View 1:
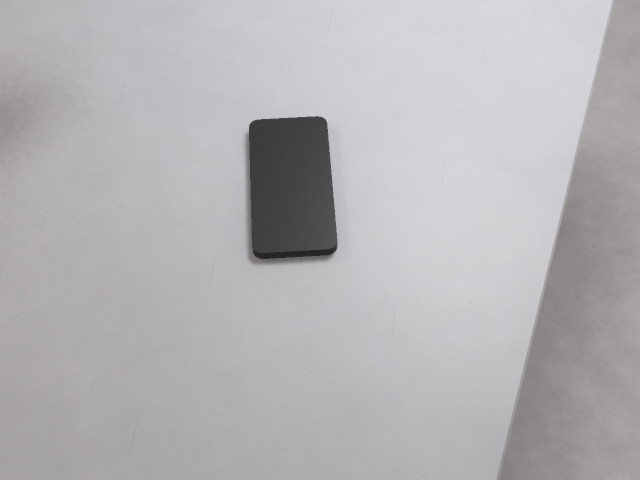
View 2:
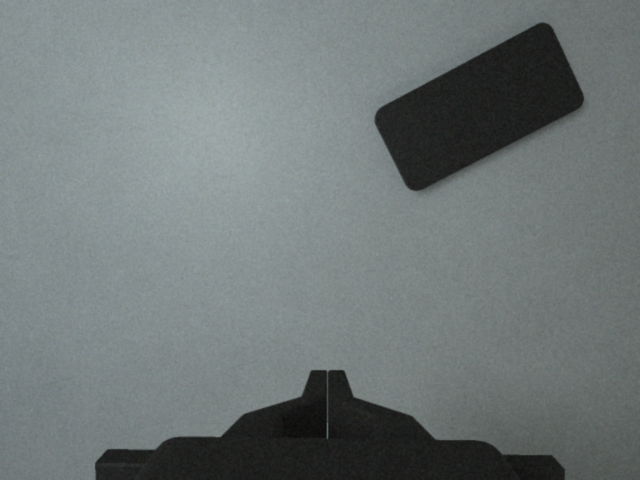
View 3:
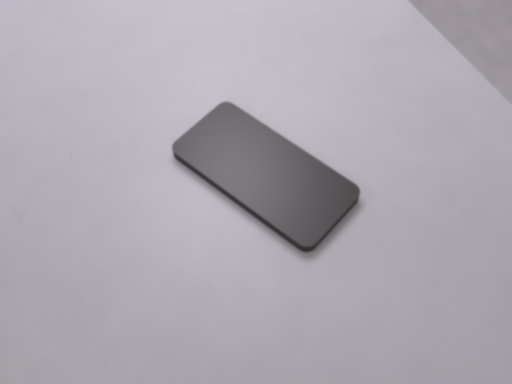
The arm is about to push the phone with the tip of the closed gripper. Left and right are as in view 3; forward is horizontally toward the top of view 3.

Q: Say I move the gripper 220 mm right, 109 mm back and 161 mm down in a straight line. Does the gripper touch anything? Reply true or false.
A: false
